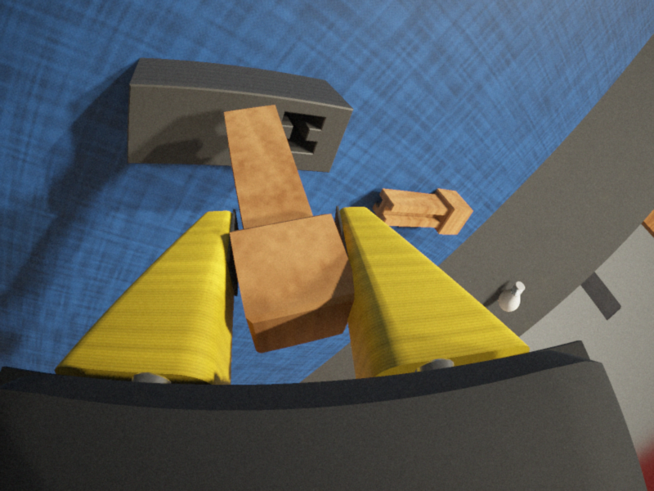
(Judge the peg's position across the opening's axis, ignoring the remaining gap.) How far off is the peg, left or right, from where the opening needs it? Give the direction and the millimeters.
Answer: 14 mm left

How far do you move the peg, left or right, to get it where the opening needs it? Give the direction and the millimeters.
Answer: 14 mm right

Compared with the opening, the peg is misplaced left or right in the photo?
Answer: Left

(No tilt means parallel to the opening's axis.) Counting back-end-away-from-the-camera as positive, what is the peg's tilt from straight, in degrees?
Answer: 8 degrees

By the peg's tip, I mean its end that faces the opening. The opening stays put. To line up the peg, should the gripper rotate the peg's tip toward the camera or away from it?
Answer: Rotate the tip 8° away from the camera.

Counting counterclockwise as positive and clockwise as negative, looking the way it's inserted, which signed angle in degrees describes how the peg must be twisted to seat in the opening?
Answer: -17°

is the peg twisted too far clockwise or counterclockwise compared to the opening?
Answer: counterclockwise

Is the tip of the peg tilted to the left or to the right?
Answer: The tip is tilted to the right.

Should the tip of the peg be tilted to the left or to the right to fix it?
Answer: The tip should be tilted to the left.

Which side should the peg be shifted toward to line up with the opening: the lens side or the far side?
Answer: the far side

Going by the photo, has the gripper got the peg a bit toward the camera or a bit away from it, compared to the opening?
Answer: A bit toward the camera, 19 mm.
